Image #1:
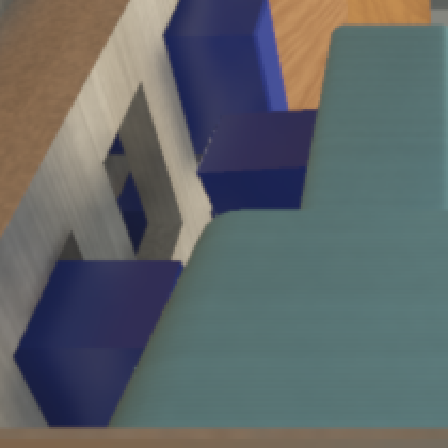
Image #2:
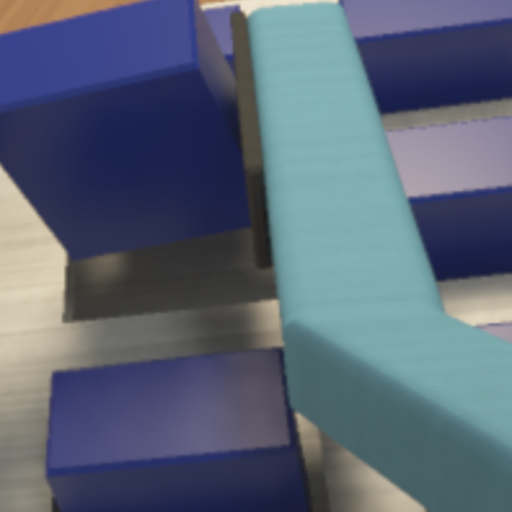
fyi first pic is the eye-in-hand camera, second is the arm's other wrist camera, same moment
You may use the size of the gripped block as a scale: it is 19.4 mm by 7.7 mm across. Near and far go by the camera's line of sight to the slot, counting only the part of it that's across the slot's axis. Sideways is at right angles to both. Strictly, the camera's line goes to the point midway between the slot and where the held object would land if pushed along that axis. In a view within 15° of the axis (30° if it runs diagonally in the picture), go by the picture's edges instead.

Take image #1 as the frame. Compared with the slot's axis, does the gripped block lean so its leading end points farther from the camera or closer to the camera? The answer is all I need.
Farther
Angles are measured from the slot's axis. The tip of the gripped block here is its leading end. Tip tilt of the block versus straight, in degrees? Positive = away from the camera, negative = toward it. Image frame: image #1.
+10°
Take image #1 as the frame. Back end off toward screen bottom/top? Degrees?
Toward screen top, 2°
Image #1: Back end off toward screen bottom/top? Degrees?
Toward screen top, 2°
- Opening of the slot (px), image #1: [147, 196]
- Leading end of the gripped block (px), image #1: [235, 207]
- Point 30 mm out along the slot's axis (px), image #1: [425, 193]
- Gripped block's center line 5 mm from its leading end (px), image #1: [279, 205]
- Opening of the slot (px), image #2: [177, 253]
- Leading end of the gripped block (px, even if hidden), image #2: [171, 203]
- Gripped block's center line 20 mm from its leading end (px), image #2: [99, 84]
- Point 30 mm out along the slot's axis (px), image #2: [122, 51]
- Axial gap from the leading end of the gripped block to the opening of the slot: 10 mm
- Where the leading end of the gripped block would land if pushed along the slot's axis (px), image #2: [186, 261]
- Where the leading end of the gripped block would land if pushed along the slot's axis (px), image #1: [147, 208]
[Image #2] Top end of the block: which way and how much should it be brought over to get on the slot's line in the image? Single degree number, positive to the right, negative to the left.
9°
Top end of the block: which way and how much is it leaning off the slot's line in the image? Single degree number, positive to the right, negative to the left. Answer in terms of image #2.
-9°
